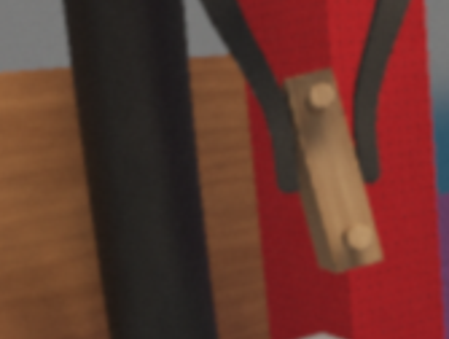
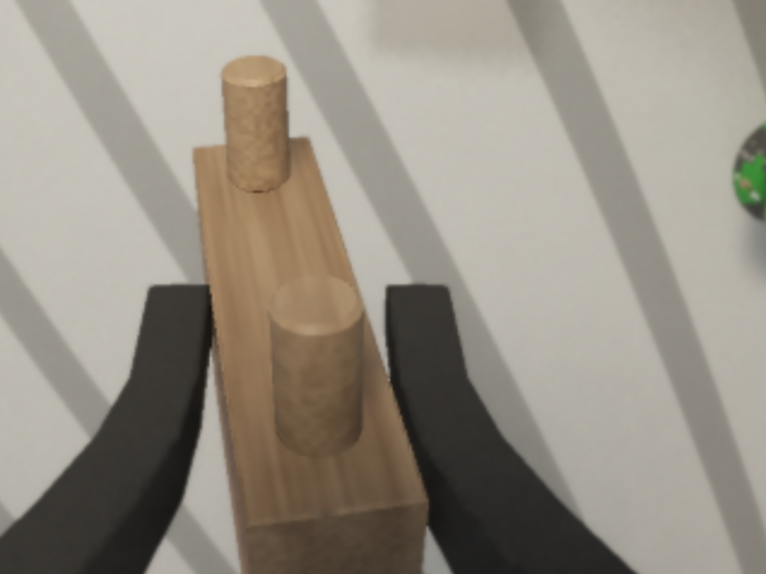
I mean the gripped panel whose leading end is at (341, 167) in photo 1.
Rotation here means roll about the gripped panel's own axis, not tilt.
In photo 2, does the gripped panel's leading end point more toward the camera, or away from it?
toward
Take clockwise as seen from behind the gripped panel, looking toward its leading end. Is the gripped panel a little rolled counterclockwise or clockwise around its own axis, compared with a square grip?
clockwise
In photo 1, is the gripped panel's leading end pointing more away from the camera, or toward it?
toward
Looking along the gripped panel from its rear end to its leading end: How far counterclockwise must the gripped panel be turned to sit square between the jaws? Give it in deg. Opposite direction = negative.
9
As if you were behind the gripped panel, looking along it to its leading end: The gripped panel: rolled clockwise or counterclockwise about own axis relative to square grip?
clockwise
